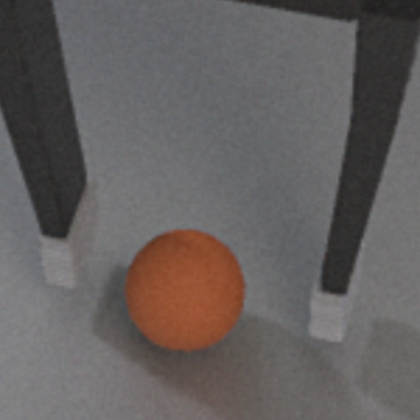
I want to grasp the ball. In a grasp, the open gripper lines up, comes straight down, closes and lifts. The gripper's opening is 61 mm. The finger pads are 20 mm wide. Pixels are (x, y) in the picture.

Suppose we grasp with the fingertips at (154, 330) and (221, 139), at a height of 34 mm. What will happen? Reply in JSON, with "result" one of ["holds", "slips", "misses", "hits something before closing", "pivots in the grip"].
{"result": "misses"}
